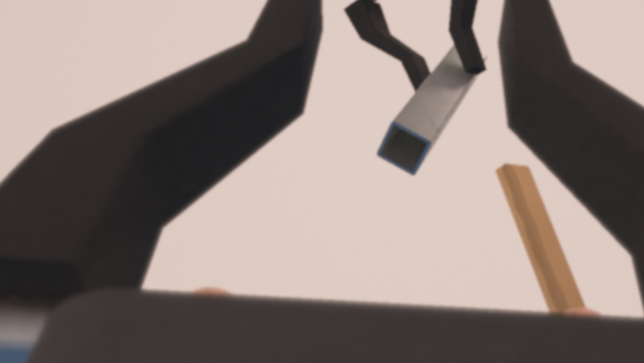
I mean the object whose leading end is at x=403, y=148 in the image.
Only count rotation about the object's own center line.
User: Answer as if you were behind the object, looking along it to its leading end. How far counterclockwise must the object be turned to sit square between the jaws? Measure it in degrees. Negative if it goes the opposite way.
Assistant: 29
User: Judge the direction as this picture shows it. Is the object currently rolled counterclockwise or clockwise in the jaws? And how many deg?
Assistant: 29° counterclockwise
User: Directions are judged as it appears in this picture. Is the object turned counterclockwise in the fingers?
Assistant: Yes
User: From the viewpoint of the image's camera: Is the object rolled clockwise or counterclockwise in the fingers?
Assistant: Counterclockwise
